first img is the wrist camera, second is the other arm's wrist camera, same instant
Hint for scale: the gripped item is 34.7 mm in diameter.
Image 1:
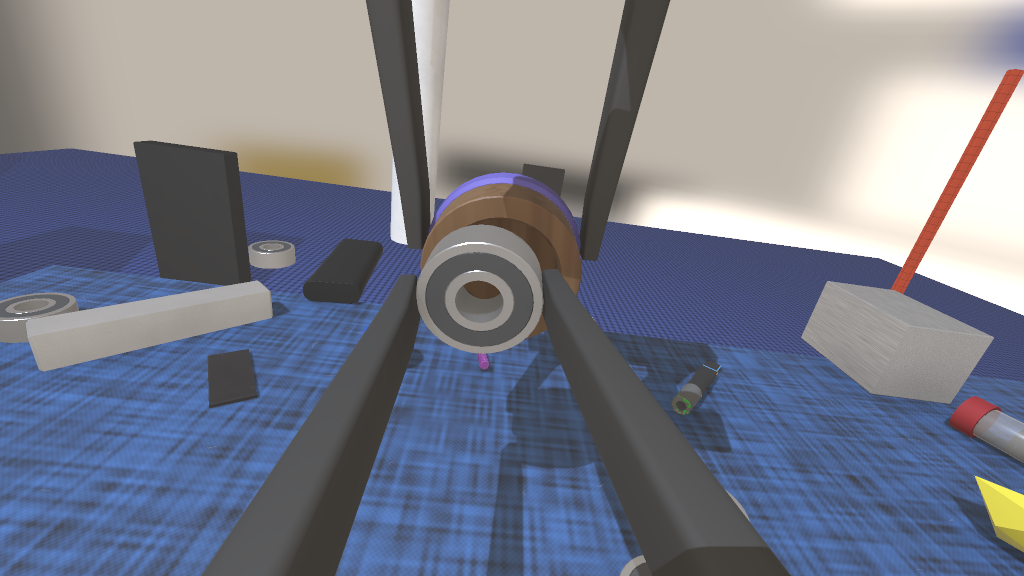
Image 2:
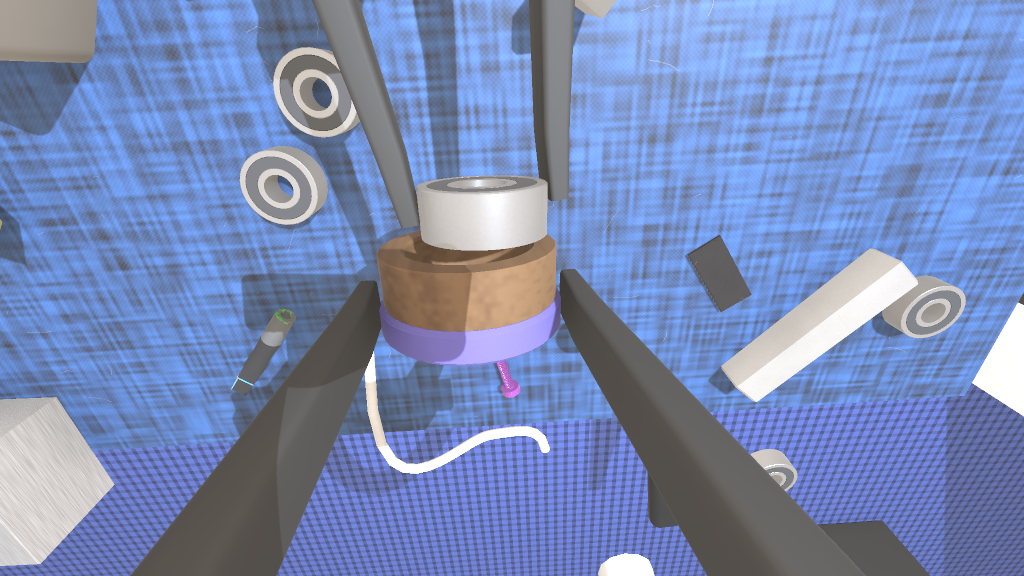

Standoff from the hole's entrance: 3 mm
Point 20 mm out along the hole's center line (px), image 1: (496,309)
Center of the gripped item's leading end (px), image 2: (484,232)
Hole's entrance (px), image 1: (500,275)
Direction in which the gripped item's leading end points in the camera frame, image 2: [0.03, 0.93, 0.37]
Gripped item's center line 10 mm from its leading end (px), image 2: (482,196)
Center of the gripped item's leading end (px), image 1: (483,279)
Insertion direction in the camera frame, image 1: [0.03, -0.47, 0.88]
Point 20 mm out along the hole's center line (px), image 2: (463,170)
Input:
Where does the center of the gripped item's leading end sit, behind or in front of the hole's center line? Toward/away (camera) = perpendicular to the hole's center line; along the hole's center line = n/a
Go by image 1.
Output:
Behind
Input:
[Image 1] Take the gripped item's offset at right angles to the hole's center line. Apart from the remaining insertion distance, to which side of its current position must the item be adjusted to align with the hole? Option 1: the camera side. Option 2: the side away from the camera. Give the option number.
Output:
1
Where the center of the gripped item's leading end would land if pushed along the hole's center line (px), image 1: (484,275)
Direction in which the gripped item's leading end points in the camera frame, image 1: [0.03, -0.47, 0.88]
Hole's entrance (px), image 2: (468,243)
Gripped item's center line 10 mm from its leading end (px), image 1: (480,296)
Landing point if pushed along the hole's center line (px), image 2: (485,242)
